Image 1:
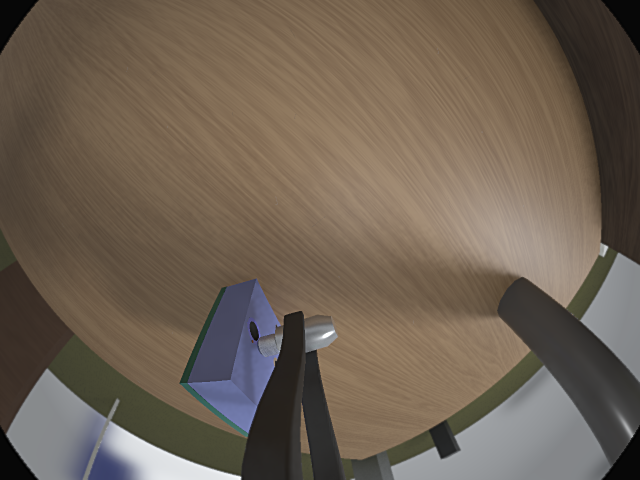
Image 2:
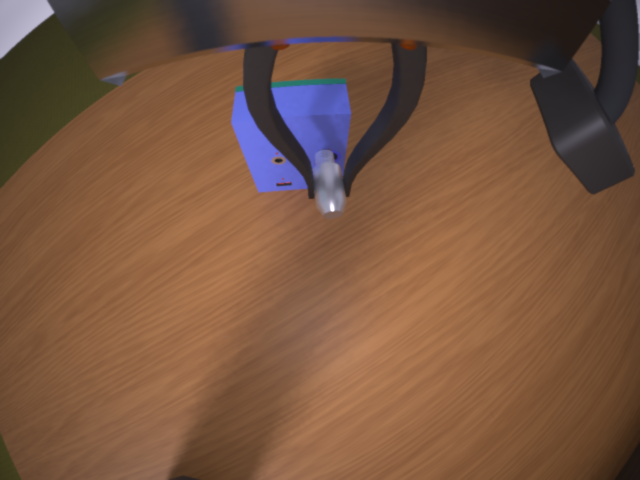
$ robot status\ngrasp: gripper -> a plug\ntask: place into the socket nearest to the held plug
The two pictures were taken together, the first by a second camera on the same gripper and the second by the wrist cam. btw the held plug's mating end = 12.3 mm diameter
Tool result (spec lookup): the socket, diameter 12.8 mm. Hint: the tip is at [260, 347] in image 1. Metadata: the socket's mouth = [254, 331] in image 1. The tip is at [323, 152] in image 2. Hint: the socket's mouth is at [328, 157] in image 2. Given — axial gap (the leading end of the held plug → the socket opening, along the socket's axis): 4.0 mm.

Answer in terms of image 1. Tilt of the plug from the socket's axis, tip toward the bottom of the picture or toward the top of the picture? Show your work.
Tip at [260, 347]
30 mm back along its center line: [308, 334]
If it were straight, that would be at [309, 336]
The difference has a component of 2.0 px toward the top of the picture
At about 1.76 px/mm, that's 2.0 / 1.76 = 1.1 mm
Its rear end leans asin(1.1 / 30) = 2° that way, so its tip points toward the bottom of the picture
Answer: down
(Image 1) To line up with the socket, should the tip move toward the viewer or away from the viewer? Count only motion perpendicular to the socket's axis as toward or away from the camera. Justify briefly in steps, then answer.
Image 1: tip at [260, 347], socket at [254, 331]
Image 2: tip at [323, 152], socket at [328, 157]
Let g be the gap along the axis, d the offset away from image 1's camera, and s the offset downward in image 1
s ≈ 10.7 mm
In image 1 it looks 1.1 mm out along the axis: 0.92 g + 0.39 d - 0.02 s = 1.1
In image 2 it looks -3.0 mm across the axis (right is positive): -0.72 d - 0.69 s = -3.0
Solving: g = 4.0 mm, d = -6.1 mm
Answer: away
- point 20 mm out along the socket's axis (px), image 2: [330, 181]
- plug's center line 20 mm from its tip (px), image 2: [327, 178]
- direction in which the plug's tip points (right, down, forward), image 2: [-0.12, -0.95, 0.30]
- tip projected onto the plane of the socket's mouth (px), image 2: [323, 148]
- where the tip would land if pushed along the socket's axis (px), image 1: [254, 348]
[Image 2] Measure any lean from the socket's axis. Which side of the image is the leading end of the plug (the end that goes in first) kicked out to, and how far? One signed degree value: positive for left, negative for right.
3°
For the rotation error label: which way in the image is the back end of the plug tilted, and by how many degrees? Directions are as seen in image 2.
Right, 3°
